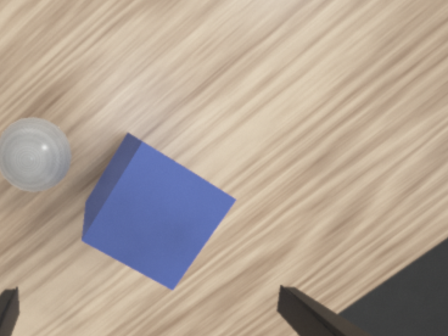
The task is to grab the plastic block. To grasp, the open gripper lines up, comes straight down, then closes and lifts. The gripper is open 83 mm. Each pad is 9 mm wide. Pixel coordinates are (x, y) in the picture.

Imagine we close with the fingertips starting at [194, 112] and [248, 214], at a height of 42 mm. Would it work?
No
